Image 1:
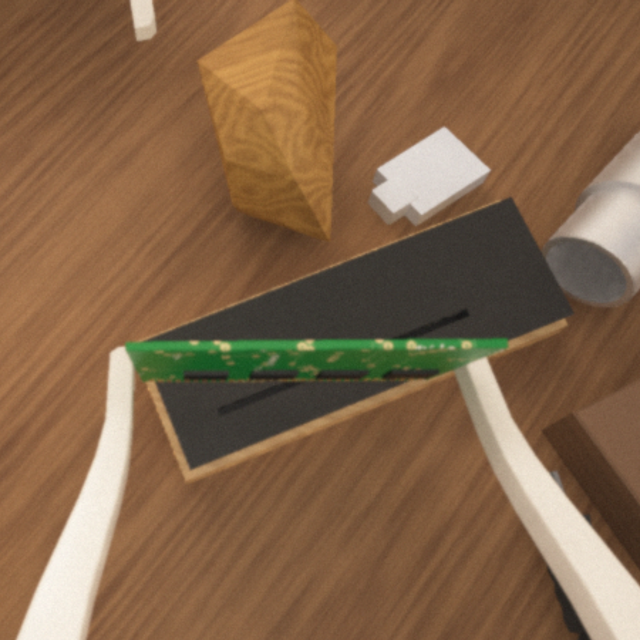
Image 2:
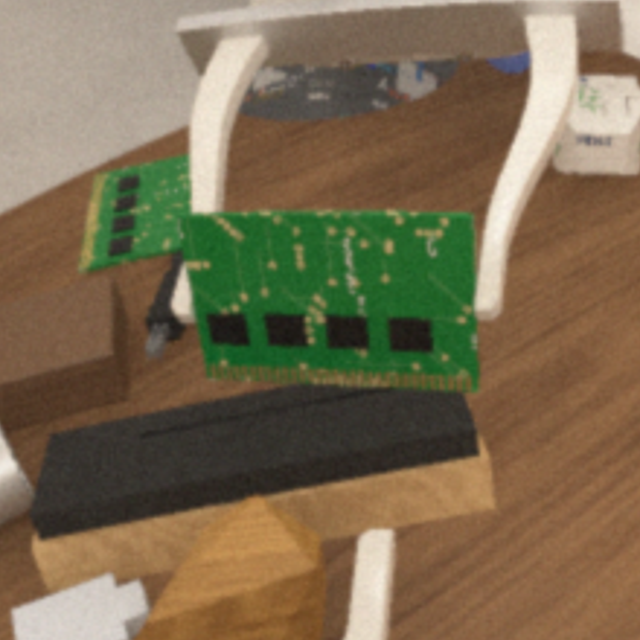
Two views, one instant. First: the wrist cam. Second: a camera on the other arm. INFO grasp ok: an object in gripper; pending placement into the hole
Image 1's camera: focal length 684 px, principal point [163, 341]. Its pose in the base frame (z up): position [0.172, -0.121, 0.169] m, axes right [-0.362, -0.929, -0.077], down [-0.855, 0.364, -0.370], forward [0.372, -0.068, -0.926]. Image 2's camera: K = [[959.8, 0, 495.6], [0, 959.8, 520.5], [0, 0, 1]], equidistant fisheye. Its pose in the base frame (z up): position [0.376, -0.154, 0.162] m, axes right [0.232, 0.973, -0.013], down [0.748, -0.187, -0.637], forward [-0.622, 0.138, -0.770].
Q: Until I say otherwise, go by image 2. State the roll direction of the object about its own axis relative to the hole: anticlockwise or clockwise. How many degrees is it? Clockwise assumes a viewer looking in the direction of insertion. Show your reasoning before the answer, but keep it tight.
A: Across its leading end, its midline runs from [213, 378] to [474, 391]
Matched to the hole, that would run from [203, 405] to [473, 364]
So it's rolled about 22° clockwise
Final answer: 22 deg clockwise
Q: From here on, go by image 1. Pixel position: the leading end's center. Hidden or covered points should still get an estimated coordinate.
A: [283, 378]
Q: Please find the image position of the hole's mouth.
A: [345, 361]
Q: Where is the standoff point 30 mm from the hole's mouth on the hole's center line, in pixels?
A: [384, 334]
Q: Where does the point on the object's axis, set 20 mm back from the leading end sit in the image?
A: [296, 364]
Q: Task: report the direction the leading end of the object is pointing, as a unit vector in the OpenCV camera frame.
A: [0.04, 0.19, 0.98]
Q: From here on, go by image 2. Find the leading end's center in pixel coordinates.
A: [338, 383]
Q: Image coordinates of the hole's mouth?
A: [272, 410]
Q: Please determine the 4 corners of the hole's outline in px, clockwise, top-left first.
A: [140, 434], [406, 383], [407, 387], [139, 438]
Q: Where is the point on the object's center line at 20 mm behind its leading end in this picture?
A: [328, 304]
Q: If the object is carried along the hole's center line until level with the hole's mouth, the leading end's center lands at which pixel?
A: [341, 400]
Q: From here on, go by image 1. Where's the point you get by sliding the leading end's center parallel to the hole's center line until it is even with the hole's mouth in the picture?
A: [280, 380]
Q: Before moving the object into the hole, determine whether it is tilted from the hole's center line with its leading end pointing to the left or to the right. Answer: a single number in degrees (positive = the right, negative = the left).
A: 2
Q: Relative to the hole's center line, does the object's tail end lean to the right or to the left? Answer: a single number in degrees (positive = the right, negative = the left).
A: -2
